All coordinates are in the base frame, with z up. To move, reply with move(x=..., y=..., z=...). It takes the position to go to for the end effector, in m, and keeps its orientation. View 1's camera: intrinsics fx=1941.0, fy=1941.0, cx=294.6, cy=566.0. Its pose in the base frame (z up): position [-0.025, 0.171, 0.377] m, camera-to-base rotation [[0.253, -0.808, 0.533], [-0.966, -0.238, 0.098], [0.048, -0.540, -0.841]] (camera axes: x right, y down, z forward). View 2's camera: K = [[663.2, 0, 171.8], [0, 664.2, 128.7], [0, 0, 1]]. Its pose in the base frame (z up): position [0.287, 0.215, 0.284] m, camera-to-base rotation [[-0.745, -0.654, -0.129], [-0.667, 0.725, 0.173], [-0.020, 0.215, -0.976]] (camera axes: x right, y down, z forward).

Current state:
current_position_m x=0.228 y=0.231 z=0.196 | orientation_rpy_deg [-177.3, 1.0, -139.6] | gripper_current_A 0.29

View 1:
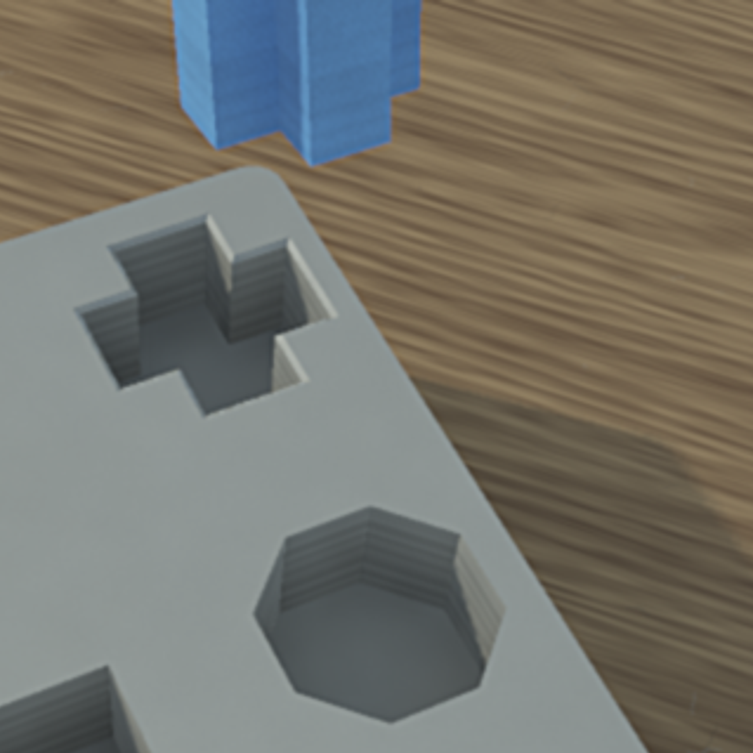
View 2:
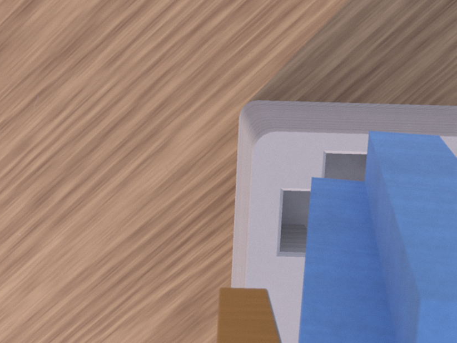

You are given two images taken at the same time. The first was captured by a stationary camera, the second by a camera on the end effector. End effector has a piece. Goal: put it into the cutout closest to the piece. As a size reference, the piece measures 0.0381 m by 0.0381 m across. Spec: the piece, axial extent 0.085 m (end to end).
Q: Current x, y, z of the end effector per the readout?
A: x=0.228 y=0.231 z=0.196
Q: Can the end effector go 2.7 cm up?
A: move(x=0.228, y=0.231, z=0.223)
